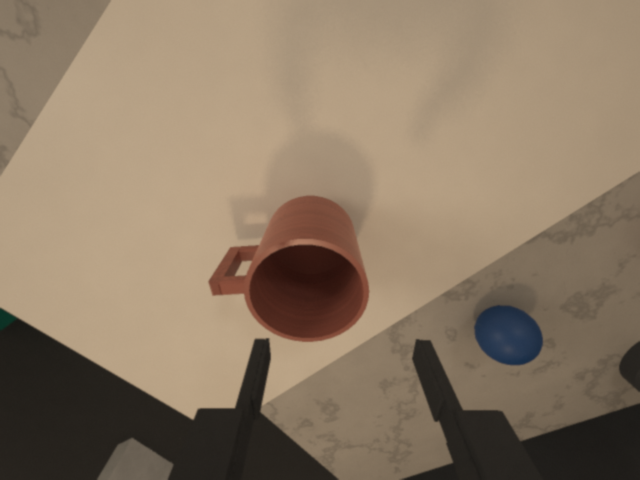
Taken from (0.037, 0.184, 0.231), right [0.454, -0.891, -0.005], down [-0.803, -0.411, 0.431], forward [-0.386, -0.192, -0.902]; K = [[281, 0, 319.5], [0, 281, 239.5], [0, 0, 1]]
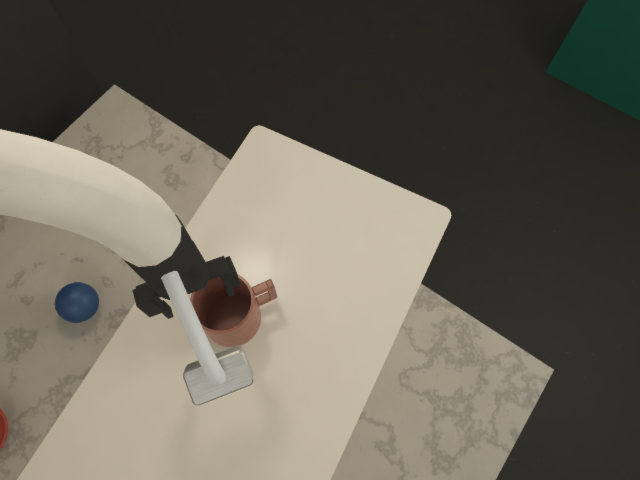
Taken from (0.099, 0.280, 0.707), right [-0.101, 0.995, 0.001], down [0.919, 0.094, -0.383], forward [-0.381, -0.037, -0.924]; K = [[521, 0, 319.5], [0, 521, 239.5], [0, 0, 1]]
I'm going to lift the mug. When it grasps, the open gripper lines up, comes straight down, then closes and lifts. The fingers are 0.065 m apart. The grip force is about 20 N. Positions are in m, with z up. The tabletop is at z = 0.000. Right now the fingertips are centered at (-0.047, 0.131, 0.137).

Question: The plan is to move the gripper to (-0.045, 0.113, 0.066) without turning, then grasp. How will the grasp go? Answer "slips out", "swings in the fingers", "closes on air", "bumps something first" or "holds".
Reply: holds

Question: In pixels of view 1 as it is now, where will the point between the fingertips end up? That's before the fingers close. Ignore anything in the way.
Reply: (358, 275)

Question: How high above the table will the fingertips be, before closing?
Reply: 0.066 m
